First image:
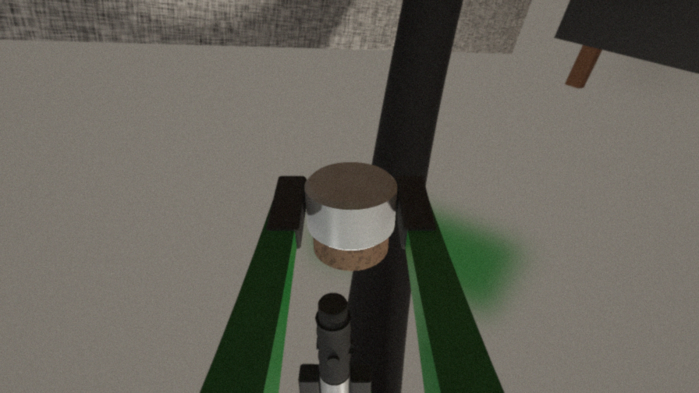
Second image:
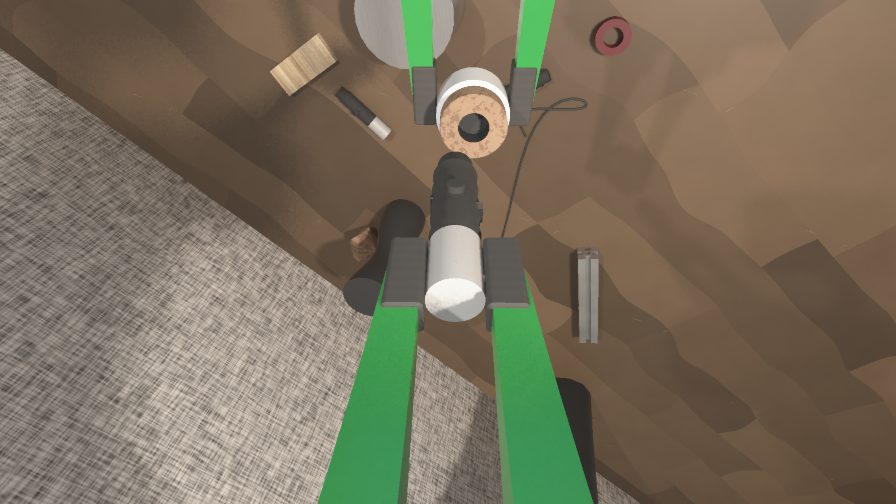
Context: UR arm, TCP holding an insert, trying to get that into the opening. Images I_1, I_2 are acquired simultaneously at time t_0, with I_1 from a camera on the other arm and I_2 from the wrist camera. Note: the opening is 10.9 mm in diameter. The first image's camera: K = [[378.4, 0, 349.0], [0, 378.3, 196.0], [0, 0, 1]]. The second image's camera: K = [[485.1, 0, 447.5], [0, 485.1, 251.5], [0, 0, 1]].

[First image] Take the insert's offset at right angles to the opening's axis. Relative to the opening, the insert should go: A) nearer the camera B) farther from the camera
A
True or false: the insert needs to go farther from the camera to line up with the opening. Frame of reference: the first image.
False
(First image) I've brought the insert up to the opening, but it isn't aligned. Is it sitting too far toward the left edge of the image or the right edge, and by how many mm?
The left edge, 6.4 mm
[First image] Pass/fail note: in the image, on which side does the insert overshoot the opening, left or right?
Left
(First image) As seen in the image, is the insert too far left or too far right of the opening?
Too far left
